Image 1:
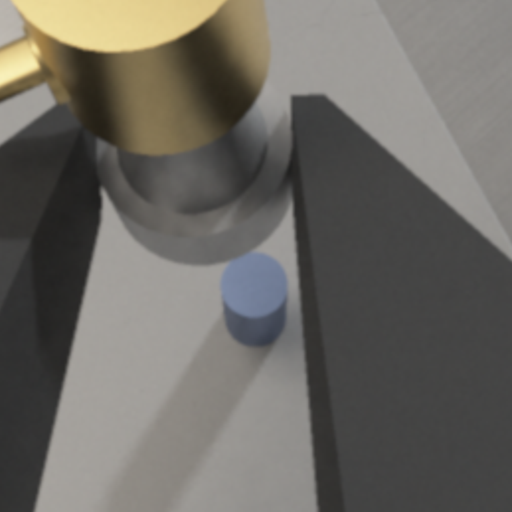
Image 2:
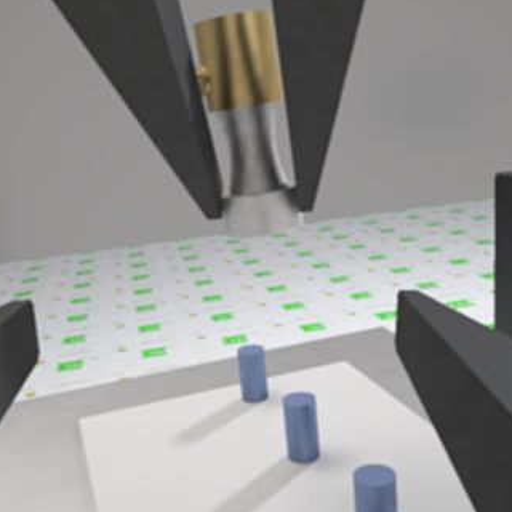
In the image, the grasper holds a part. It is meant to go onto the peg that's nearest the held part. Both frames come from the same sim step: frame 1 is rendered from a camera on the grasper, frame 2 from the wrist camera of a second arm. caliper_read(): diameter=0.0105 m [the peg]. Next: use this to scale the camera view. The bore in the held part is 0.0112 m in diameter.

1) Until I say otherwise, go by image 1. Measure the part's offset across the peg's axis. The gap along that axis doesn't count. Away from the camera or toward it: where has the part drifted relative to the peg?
Toward it
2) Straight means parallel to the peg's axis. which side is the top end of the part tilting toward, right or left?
left
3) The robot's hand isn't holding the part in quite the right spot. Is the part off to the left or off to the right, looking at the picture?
It's off to the left.
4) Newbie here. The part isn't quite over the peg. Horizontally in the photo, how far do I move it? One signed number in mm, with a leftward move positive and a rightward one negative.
-5 mm
